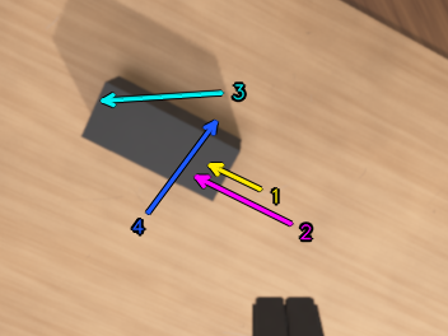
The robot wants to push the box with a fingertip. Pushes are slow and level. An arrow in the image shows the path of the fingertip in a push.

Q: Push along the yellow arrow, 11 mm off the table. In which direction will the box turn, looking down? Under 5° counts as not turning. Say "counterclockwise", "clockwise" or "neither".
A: neither
